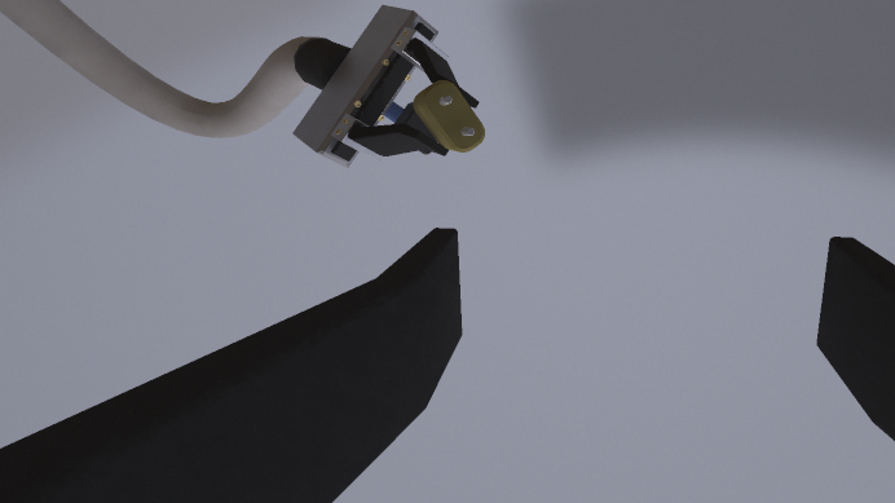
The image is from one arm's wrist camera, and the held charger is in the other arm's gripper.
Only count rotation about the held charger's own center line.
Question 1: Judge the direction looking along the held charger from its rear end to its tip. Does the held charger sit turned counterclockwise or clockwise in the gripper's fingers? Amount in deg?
Counterclockwise, 23 deg

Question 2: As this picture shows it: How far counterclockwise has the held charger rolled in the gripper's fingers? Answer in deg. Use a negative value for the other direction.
-23

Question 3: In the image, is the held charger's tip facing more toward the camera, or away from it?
Toward
